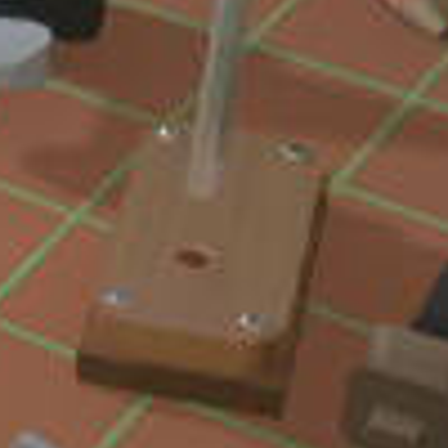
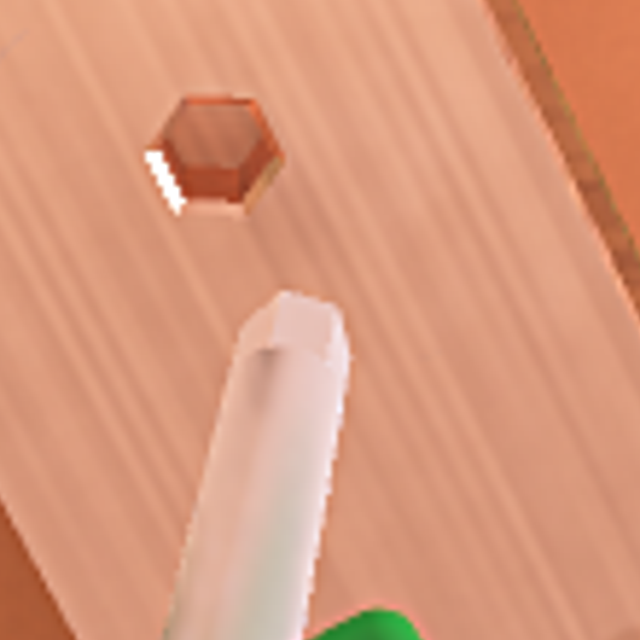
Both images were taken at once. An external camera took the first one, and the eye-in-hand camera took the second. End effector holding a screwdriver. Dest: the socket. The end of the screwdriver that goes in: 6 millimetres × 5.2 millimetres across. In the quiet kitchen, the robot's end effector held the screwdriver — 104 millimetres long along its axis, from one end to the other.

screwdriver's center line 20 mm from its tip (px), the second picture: (269, 466)
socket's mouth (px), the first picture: (193, 256)
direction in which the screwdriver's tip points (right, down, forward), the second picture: [0.18, -0.38, 0.91]
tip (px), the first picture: (201, 191)
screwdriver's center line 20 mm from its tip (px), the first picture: (215, 110)
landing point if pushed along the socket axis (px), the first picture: (198, 229)
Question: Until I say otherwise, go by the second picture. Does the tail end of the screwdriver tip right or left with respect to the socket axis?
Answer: left
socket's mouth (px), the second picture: (215, 156)
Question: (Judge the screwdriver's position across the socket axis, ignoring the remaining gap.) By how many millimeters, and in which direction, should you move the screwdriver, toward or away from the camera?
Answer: 8 mm toward the camera
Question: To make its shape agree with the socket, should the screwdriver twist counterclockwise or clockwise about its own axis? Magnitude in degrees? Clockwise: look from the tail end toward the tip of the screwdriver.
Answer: 12° counterclockwise
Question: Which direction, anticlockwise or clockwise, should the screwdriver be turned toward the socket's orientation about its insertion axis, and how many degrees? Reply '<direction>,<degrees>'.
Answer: anticlockwise,12
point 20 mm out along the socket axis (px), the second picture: (220, 271)
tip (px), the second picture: (296, 340)
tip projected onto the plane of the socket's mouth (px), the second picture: (291, 285)
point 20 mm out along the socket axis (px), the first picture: (200, 171)
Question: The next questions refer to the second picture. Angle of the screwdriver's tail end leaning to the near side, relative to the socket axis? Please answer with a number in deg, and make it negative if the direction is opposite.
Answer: 2
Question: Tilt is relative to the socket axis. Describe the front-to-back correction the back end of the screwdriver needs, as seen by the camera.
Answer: Leaning away from the camera
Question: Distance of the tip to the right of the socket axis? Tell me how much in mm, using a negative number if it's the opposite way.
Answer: 4
